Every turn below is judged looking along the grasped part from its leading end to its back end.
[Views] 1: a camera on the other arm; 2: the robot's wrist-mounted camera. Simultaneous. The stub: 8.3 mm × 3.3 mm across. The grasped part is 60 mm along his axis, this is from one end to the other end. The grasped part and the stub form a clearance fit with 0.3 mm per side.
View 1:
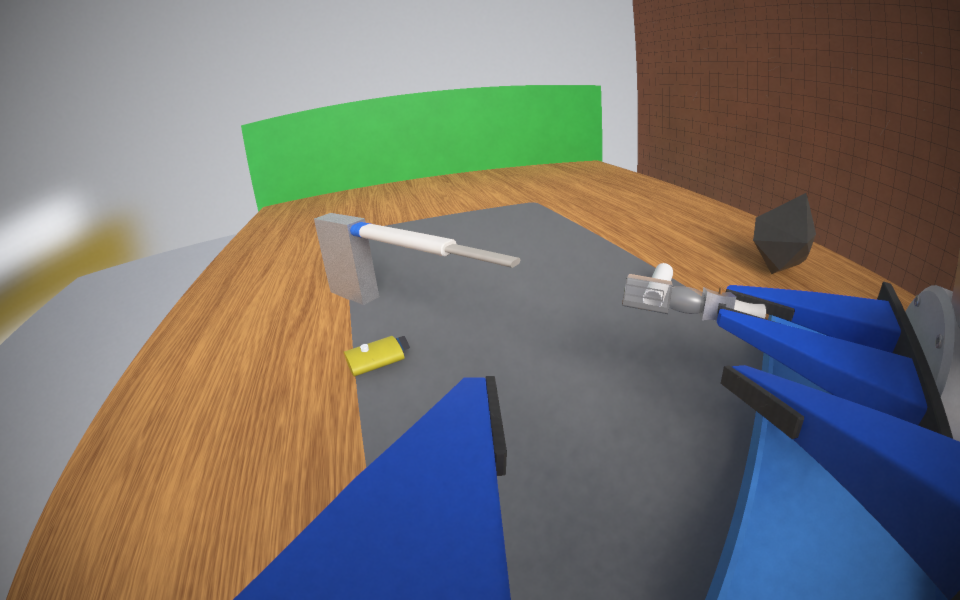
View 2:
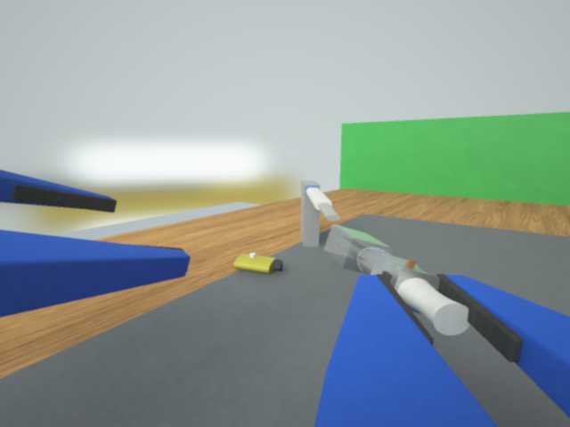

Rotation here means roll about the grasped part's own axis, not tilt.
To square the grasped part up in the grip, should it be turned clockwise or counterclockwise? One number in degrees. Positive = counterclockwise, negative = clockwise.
-18
